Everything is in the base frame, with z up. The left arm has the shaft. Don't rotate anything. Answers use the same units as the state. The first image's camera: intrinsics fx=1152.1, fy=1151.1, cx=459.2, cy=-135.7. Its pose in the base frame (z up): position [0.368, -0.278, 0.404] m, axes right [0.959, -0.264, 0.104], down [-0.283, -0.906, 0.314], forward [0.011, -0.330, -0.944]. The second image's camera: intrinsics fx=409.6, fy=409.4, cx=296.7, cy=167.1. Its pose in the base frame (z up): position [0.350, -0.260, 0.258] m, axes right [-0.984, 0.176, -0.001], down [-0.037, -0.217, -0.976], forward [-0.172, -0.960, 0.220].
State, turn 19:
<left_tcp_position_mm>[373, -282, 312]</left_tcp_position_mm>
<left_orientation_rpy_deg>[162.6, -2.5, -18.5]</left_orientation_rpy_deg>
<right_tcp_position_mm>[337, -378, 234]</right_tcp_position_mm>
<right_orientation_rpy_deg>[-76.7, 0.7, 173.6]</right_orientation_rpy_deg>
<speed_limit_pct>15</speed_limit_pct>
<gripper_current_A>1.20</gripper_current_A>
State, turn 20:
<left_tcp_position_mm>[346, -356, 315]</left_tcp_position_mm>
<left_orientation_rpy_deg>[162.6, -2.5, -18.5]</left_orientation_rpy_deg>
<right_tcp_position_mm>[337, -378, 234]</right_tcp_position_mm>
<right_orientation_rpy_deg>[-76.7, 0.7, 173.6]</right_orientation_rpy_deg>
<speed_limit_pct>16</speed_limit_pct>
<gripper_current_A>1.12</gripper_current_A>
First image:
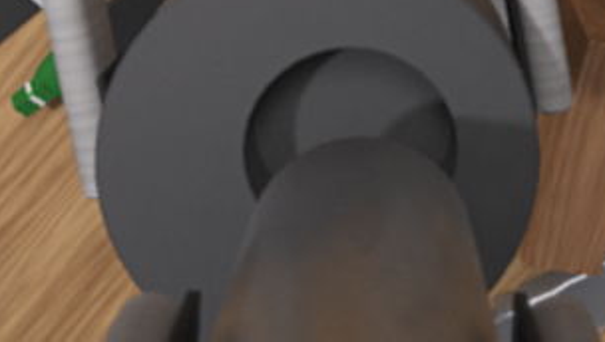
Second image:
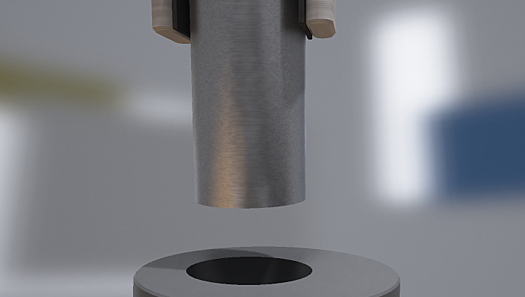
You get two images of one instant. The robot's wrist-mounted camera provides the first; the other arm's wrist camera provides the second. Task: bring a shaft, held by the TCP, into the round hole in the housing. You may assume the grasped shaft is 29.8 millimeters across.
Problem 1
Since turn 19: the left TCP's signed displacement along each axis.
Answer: [-27, -74, 3]
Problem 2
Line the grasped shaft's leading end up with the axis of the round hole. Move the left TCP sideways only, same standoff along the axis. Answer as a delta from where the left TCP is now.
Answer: [0, 7, -1]
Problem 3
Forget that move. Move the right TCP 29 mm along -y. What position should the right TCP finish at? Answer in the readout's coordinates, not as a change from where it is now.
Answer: [337, -407, 234]
